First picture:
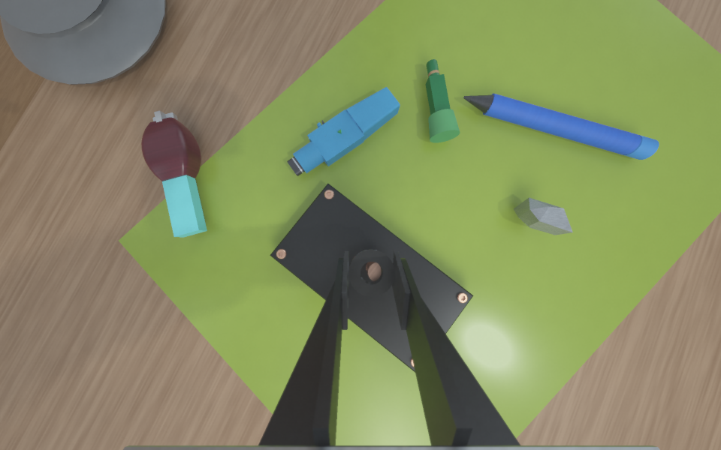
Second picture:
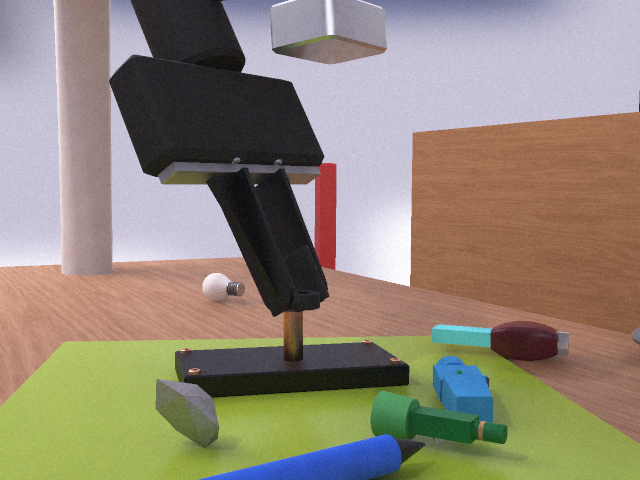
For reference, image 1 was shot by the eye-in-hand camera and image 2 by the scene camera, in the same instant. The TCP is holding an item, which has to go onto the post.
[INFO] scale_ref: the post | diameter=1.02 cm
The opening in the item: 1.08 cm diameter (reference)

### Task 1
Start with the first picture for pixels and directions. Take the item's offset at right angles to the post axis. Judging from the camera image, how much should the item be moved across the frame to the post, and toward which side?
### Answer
3.8 mm toward the right
